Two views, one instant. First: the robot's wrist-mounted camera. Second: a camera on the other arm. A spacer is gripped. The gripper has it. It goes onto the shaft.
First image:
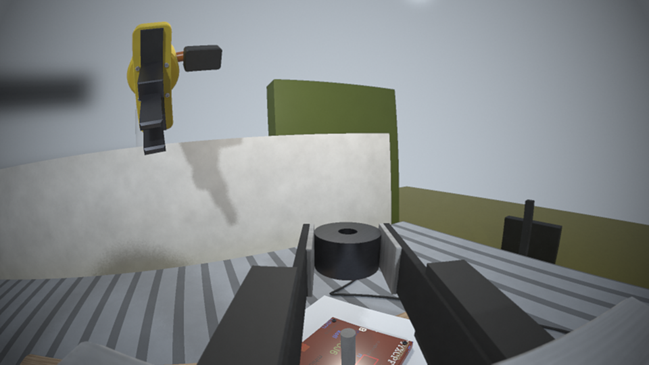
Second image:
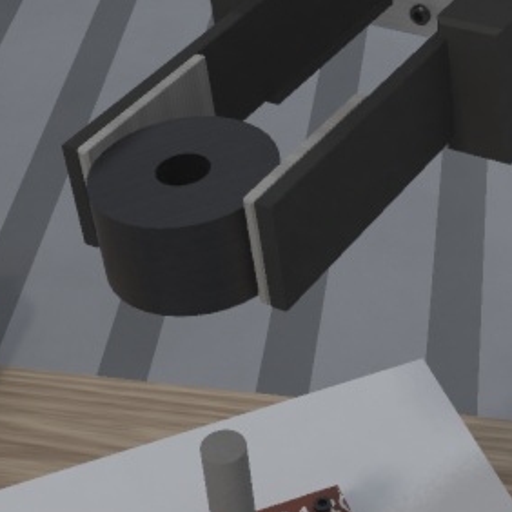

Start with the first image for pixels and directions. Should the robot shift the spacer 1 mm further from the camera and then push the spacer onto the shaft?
Not yet. Tilt the spacer's top 3° to the left, pivoting on its bottom. Then make that move, and slide it straight on.
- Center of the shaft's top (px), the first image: (348, 332)
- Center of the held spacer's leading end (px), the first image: (346, 265)
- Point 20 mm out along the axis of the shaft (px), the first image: (347, 305)
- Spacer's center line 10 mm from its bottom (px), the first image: (347, 247)
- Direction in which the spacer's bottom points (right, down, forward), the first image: [0.00, 0.99, 0.13]
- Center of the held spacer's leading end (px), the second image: (199, 256)
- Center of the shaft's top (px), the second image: (223, 446)
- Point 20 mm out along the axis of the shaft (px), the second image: (212, 369)
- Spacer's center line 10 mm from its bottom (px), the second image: (190, 210)
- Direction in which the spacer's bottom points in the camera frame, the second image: [0.12, 0.83, 0.54]
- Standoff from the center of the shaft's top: 46 mm
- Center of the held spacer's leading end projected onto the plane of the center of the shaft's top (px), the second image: (226, 443)
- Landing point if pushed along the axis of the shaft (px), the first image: (348, 333)
